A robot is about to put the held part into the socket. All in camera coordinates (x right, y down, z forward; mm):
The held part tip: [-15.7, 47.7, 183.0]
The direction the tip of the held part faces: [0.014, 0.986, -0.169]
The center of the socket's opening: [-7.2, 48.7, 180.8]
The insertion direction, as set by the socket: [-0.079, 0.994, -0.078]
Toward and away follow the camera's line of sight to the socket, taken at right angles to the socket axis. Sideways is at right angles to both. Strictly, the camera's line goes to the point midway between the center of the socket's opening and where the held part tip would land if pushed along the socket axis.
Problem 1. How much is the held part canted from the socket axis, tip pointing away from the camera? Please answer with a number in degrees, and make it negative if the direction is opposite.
-6
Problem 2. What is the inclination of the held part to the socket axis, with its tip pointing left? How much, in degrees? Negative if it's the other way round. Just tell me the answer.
-5
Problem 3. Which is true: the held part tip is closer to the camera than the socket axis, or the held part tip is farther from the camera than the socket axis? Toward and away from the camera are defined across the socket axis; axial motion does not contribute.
Farther
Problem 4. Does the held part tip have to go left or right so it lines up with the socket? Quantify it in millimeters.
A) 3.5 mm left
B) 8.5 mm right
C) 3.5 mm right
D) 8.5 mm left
B
